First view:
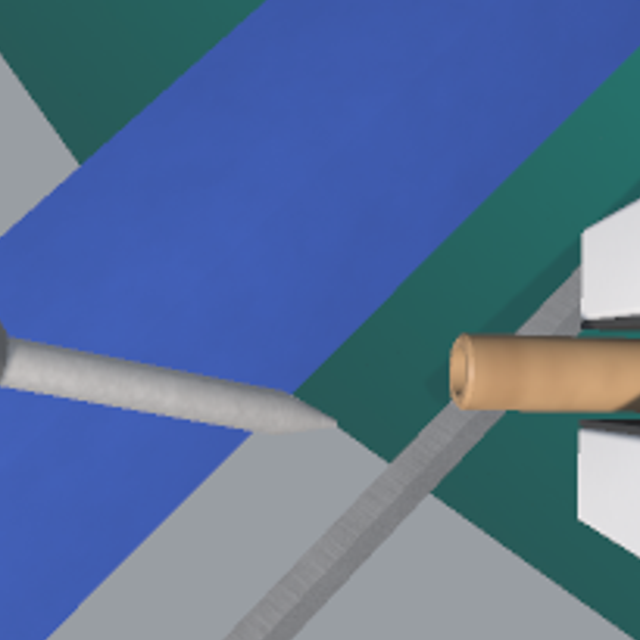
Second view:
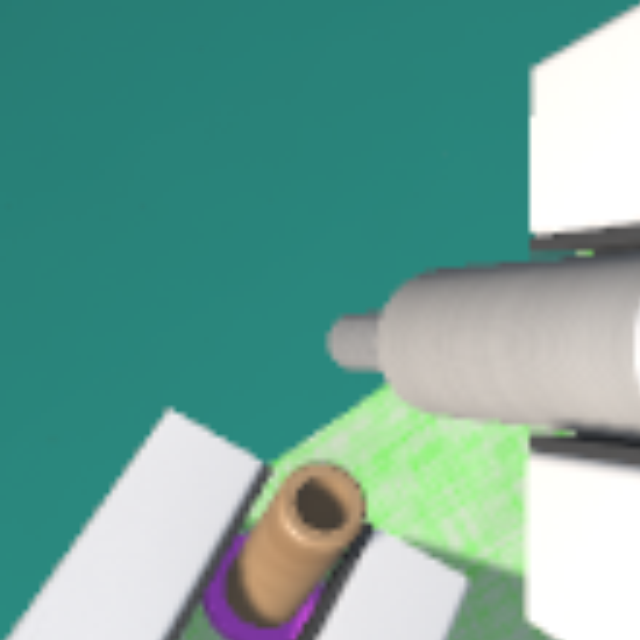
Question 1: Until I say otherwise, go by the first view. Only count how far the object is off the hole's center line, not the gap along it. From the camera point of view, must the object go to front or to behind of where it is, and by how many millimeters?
To front, 8.1 mm
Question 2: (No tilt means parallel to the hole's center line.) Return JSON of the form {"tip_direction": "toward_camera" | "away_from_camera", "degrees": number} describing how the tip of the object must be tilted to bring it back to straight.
{"tip_direction": "toward_camera", "degrees": 18}
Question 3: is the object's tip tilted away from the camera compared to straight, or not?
yes
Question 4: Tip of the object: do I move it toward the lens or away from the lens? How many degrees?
Toward the lens, 18°
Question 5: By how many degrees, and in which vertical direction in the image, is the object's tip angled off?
9° down
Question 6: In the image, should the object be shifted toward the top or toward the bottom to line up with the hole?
Toward the top
